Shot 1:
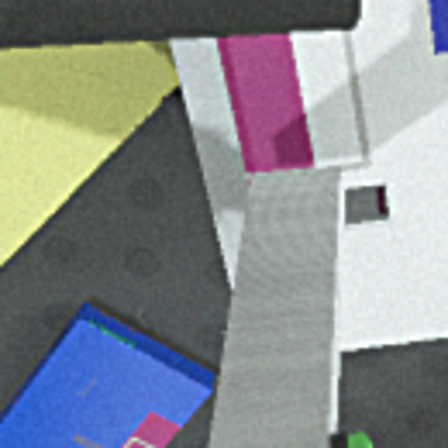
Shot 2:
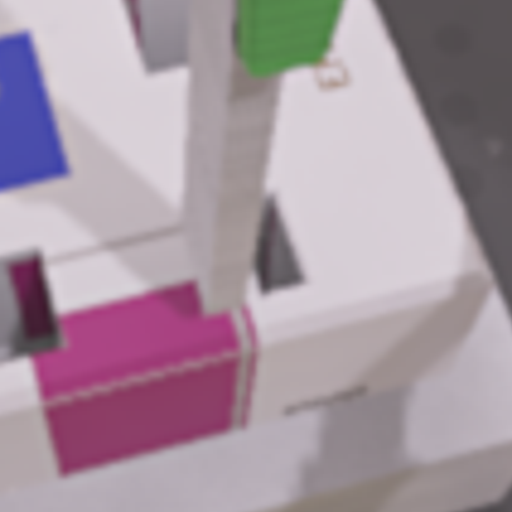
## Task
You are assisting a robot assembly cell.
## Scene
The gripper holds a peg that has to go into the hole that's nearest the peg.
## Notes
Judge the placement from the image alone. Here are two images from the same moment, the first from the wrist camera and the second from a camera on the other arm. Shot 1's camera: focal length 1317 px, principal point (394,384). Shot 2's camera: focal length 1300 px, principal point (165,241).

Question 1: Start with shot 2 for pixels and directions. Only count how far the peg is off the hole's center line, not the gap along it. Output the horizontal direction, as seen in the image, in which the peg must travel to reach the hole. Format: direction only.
right
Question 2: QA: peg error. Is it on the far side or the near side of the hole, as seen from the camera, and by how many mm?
Near side, 7.9 mm
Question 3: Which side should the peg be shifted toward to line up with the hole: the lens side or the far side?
the far side
